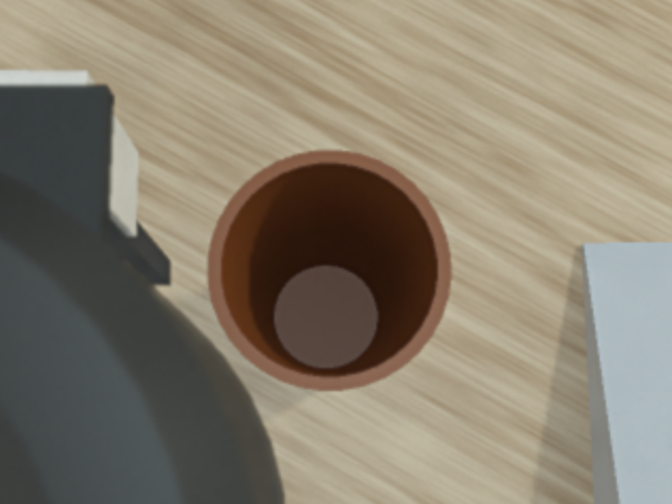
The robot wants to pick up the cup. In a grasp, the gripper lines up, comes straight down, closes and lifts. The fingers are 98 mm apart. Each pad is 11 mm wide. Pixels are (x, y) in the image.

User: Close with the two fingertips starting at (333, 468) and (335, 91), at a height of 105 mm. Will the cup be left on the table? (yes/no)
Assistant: no
